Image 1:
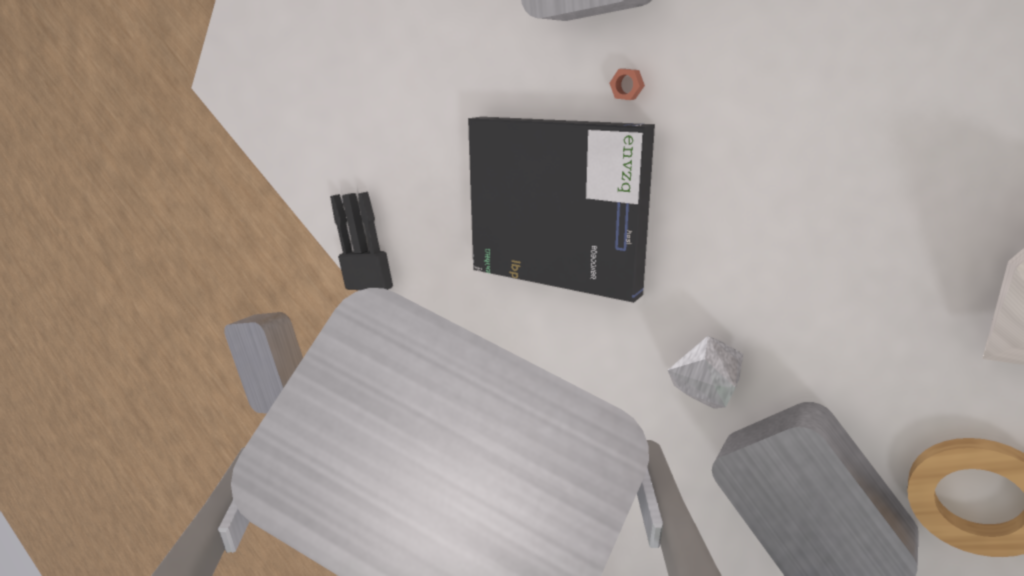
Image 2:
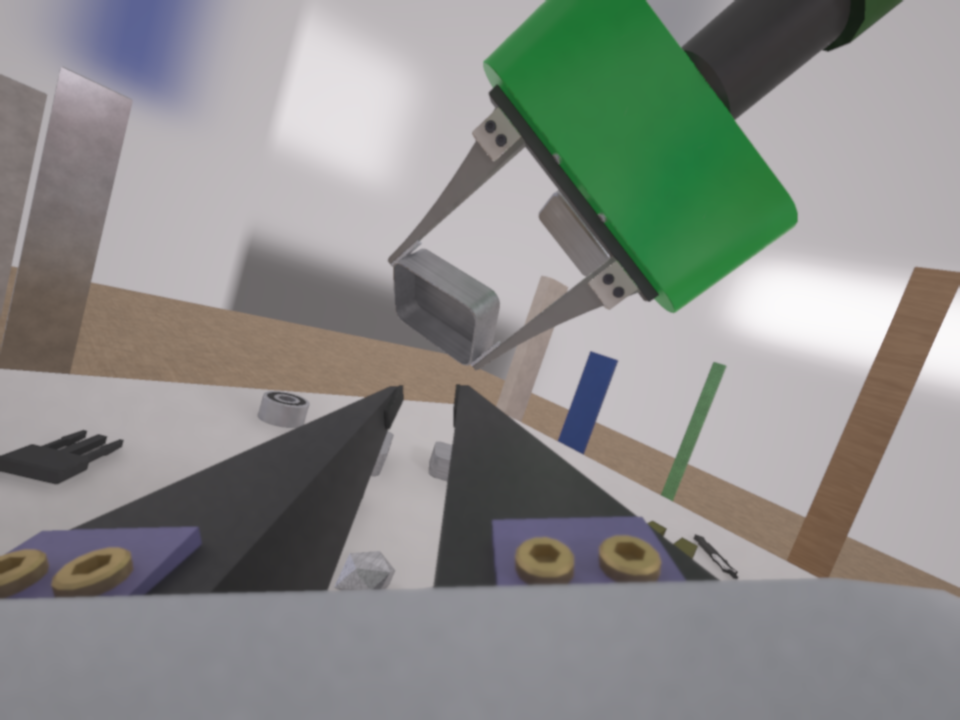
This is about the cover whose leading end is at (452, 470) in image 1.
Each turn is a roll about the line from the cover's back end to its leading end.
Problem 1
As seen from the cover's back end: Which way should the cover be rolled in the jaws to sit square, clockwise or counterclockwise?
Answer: Counterclockwise
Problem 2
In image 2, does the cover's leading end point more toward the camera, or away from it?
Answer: Toward
